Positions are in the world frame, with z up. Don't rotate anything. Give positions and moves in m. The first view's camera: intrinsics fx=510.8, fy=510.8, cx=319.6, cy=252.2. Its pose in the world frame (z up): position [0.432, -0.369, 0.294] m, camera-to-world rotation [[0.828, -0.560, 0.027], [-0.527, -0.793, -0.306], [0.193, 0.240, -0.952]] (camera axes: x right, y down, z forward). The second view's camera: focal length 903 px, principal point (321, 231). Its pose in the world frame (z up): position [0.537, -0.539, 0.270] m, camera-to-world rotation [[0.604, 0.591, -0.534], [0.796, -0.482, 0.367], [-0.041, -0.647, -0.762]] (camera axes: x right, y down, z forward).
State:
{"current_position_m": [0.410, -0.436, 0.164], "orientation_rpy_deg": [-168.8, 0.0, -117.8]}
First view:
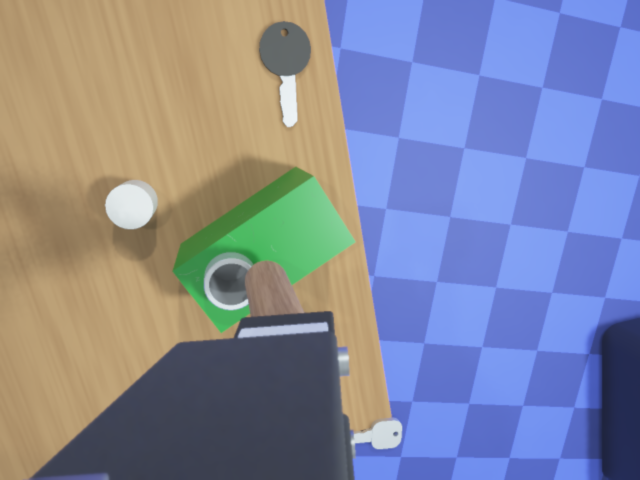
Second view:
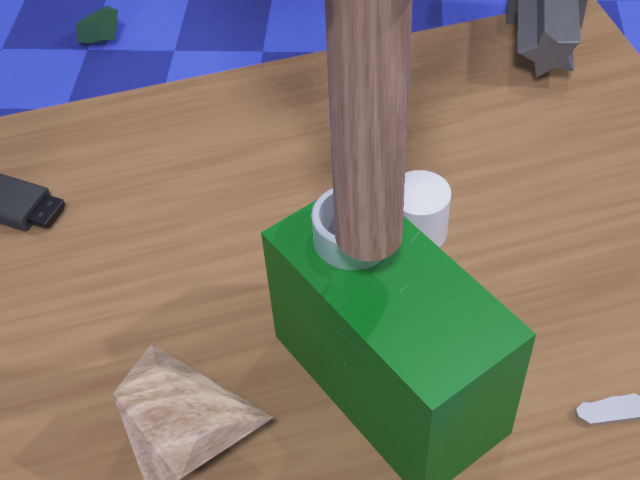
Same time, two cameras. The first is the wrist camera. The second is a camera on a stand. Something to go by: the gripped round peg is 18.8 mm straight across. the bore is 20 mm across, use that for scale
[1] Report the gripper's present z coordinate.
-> 0.164

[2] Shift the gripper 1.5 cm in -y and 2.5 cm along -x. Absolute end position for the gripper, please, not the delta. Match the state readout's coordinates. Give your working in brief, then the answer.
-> Now at [0.410, -0.436, 0.164]
Move by [-0.025, -0.015, 0.000]
x: 0.410 - 0.025 = 0.385
y: -0.436 - 0.015 = -0.451
z: 0.164 + 0.000 = 0.164
So: [0.385, -0.451, 0.164]

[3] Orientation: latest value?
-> [-168.8, 0.0, -117.8]
